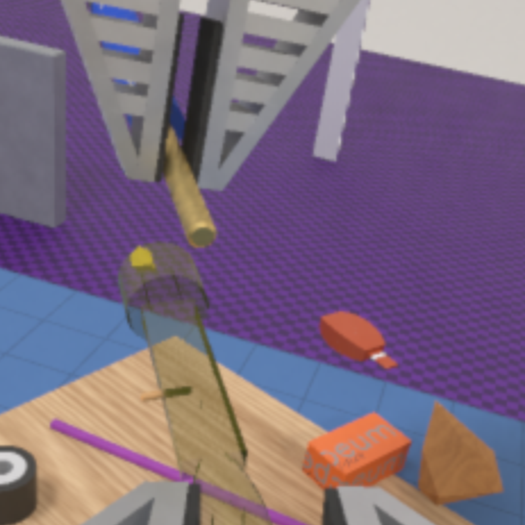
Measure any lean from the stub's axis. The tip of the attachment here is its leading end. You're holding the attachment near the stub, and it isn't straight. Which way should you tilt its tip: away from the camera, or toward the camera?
toward

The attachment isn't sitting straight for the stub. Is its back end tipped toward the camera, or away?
Toward

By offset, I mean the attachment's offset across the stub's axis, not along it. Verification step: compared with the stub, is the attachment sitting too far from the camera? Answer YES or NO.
YES

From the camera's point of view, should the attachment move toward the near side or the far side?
Toward the near side.

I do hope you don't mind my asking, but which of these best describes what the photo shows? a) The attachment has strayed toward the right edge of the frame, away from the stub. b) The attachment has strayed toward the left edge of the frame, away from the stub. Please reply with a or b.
b

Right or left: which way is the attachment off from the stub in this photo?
It's off to the left.
